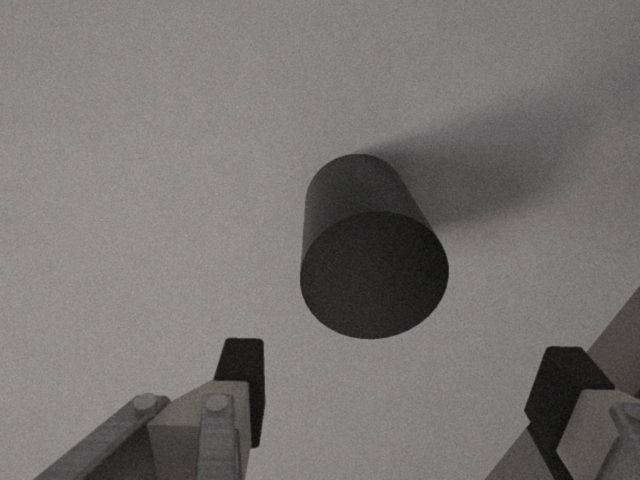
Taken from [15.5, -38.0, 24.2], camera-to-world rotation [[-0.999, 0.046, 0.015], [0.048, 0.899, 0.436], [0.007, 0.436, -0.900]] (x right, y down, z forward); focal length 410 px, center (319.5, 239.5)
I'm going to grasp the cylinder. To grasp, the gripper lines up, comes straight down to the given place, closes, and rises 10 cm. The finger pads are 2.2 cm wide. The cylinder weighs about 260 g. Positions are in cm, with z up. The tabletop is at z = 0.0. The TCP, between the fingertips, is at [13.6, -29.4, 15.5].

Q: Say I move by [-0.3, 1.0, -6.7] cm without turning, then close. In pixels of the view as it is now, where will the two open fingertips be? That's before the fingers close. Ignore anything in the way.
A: [291, 277] and [463, 282]

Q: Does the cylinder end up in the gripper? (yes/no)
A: yes

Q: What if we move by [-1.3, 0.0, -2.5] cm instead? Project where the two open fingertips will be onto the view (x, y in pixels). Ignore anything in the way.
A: [311, 318] and [536, 324]

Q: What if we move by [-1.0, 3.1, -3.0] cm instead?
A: [309, 377] and [508, 381]
